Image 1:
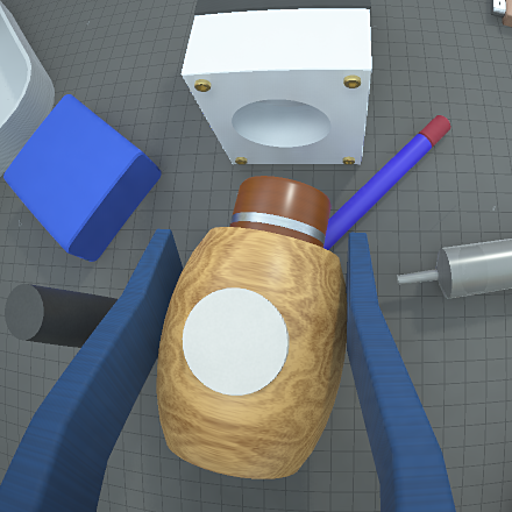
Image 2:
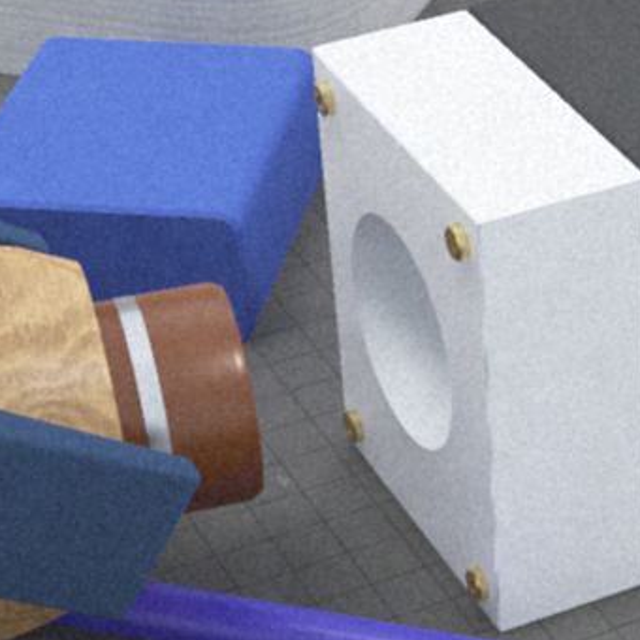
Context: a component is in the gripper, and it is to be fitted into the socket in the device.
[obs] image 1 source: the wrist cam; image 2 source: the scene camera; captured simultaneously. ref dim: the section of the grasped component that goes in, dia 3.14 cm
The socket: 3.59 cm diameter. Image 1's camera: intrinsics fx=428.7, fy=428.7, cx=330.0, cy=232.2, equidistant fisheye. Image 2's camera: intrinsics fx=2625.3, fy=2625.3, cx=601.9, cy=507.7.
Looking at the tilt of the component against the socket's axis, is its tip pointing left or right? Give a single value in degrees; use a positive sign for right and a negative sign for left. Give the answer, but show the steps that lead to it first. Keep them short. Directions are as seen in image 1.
Tip at (286, 193)
50 mm back along its center line: (254, 342)
If it were straight, that would be at (279, 345)
The difference has a component of 26.1 px left
At about 3.17 px/mm, that's 26.1 / 3.17 = 8.2 mm
Its tail end leans asin(8.2 / 50) = 9° that way, so its tip points right
Final answer: 9
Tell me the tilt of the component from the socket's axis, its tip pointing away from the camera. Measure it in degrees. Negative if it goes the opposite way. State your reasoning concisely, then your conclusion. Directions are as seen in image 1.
If it were straight, the component would be seen about 71° from end-on
It's seen about 72° from end-on
Its tail end leans 72 - 71 = 1° farther from the camera, so its tip points closer to the camera
Final answer: -1
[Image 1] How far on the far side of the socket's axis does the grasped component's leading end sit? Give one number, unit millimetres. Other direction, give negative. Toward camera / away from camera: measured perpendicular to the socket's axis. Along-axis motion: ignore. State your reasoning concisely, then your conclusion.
Image 1: tip at (286, 193), socket at (281, 125)
Image 2: tip at (239, 390), socket at (400, 332)
Let g be the gap along the axis, d the offset away from image 1's camera, and s the offset to the right in image 1
s ≈ 3.2 mm
In image 1 it looks 22.7 mm out along the axis: 0.88 g + 0.48 d - 0.01 s = 22.7
In image 2 it looks 1.5 mm across the axis (down is positive): 0.73 d + 0.69 s = 1.5
Solving: g = 26.4 mm, d = -1.0 mm
Final answer: -1.0
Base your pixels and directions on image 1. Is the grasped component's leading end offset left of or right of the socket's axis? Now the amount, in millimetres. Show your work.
Tip at (286, 193), socket at (281, 125)
Gap along the axis ≈ 26.3 mm
Pushed straight in, it lands at (290, 124)
Its miss has a component of 9.0 px right
Scale that way ≈ 2.79 px/mm
Offset = 9.0 / 2.79 = 3.2 mm
Final answer: 3.2 mm right
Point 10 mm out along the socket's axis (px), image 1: (279, 150)
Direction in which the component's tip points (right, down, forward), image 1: [0.18, -0.95, 0.24]
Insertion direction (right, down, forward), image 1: [0.02, -0.97, 0.25]
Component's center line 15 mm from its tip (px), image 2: (134, 410)
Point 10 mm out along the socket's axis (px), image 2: (337, 350)
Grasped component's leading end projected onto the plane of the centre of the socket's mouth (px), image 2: (409, 340)
